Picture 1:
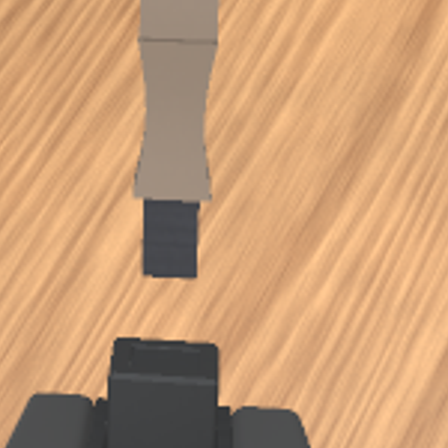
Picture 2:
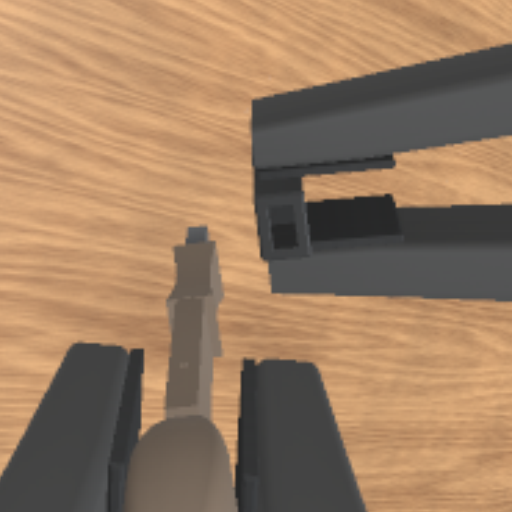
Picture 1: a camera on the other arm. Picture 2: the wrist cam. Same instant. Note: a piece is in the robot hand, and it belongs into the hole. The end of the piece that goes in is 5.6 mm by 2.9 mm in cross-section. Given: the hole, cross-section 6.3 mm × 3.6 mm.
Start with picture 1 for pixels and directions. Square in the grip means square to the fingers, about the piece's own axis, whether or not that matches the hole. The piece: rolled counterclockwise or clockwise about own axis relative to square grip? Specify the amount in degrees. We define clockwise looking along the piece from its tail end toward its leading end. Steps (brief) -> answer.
Across its leading end, its midline runs from [141, 270] to [196, 273]
Square in the fingers, that would run from [142, 267] to [195, 275]
So it's rolled about 12° counterclockwise
=> counterclockwise, 12 degrees
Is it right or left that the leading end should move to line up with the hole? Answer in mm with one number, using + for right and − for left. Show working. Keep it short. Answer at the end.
Leading end at [168, 271], hole at [165, 357]
Gap along the axis ≈ 2.9 mm
Pushed straight in, it lands at [167, 298]
Its miss has a component of 0.7 px right
Scale that way ≈ 10.27 px/mm
Offset = 0.7 / 10.27 = 0.1 mm
=> -0.1
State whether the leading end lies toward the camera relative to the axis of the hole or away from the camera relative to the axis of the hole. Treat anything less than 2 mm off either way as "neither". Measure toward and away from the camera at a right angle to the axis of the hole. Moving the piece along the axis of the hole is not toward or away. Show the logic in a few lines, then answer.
Picture 1: leading end at [168, 271], hole at [165, 357]
Picture 2: leading end at [200, 244], hole at [282, 227]
Let g be the gap along the axis, d the offset away from picture 1's camera, and s the offset to the right in picture 1
s ≈ 0.1 mm
In picture 1 it looks 8.1 mm out along the axis: 0.88 g + 0.47 d = 8.1
In picture 2 it looks -11.9 mm across the axis (right is positive): -1.0 d - 0.06 s = -11.9
Solving: g = 2.9 mm, d = 11.9 mm
=> away
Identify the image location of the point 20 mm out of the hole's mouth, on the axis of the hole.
[172, 148]
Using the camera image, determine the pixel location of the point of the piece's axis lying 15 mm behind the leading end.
[174, 129]
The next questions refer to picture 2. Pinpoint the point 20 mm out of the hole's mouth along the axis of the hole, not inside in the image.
[287, 290]
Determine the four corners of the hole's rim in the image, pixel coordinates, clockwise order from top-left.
[267, 207], [292, 205], [297, 247], [272, 249]
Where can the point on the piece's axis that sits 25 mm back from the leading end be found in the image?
[194, 329]
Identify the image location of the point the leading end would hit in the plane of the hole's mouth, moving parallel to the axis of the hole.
[200, 236]
